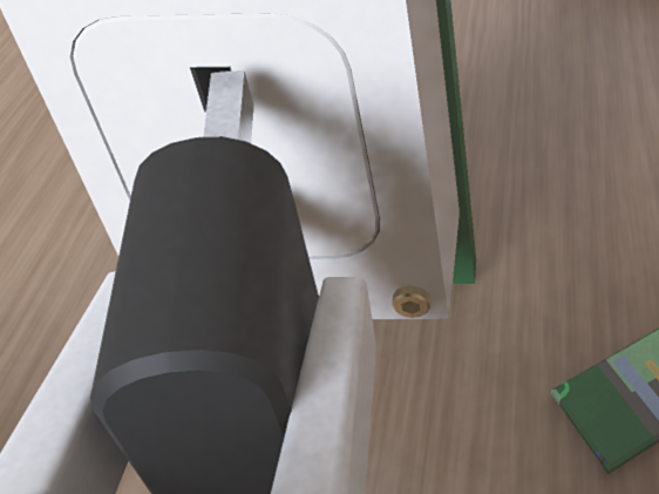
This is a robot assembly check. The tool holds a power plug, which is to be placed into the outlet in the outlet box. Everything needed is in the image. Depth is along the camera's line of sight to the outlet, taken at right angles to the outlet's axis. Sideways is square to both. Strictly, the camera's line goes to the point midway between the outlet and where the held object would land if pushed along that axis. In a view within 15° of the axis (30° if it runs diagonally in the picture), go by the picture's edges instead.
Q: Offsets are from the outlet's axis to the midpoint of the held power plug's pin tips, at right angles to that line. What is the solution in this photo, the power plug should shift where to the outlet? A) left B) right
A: A
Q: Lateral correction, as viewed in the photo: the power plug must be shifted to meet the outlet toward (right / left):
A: Left
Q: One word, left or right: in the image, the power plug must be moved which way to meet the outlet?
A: left
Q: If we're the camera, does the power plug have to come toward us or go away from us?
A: away from us
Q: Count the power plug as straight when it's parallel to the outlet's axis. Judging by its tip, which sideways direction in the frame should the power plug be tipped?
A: Right
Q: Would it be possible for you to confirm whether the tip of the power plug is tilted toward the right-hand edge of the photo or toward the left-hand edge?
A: It is tilted toward the left-hand edge.
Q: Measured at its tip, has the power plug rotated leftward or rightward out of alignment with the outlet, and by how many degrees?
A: Leftward, 12°
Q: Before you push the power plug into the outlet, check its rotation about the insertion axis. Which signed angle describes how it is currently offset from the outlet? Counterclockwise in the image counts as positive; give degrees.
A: -2°
